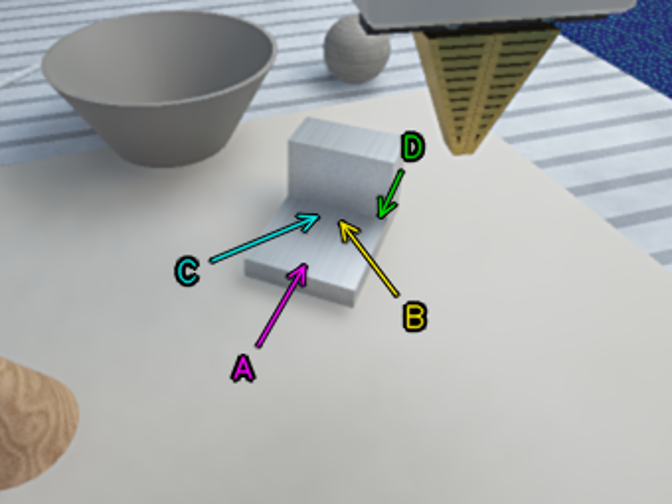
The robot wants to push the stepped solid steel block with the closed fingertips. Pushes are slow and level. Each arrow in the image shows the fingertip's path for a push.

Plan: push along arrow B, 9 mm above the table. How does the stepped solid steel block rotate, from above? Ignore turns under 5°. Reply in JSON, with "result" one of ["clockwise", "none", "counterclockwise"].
{"result": "clockwise"}
